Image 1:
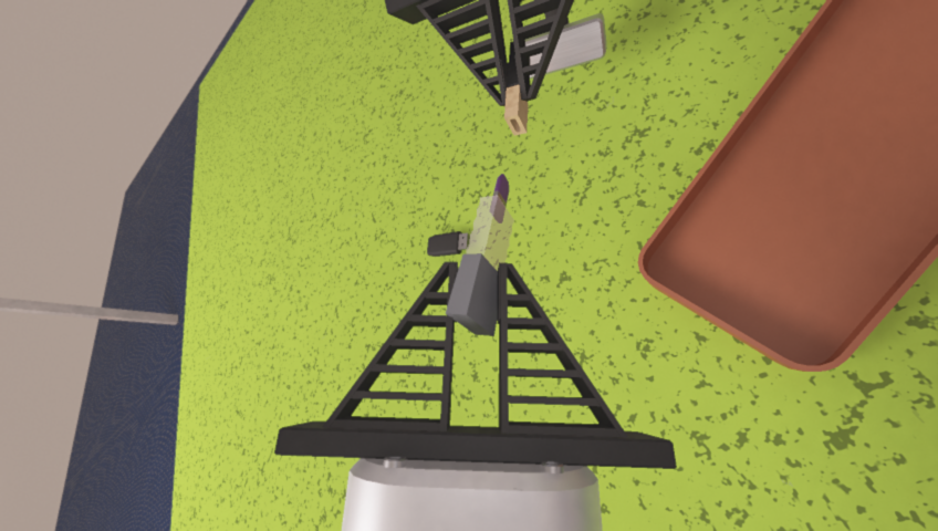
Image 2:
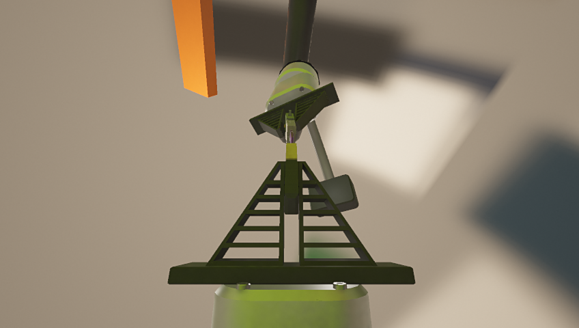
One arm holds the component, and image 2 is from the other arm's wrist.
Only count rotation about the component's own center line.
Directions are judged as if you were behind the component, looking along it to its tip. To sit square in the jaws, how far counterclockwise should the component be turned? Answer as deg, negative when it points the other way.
-27

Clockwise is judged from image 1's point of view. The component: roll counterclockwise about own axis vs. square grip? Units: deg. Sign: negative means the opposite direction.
27
